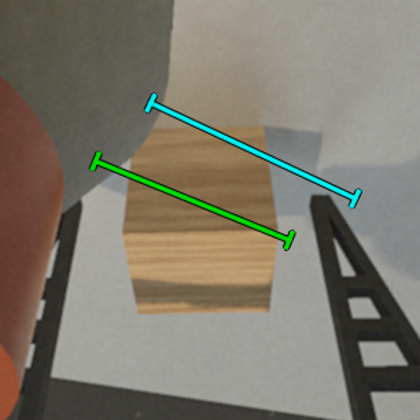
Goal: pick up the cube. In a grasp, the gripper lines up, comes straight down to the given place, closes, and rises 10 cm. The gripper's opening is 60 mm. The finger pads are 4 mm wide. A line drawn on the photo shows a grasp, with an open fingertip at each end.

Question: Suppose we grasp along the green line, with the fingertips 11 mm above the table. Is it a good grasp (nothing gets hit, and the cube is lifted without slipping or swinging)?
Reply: Yes.
